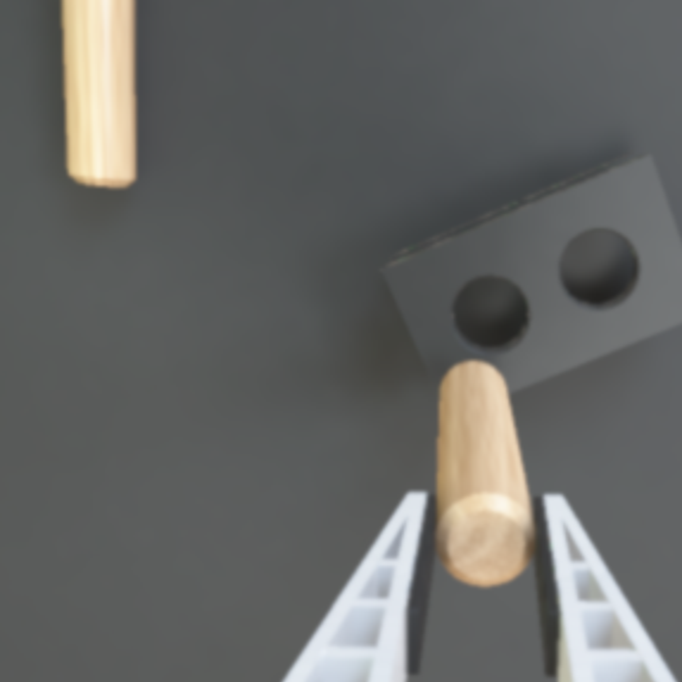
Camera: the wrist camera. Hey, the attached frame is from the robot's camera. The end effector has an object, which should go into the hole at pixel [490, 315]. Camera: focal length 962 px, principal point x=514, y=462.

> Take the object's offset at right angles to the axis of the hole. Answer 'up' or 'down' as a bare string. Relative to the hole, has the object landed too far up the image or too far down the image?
down
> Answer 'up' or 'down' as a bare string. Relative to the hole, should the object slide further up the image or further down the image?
up
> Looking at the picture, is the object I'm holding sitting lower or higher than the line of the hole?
lower
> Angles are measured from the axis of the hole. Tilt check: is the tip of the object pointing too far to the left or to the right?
left
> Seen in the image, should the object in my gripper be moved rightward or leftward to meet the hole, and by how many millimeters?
Rightward, 4.4 mm
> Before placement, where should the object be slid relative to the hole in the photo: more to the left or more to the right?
It should be slid more to the right.
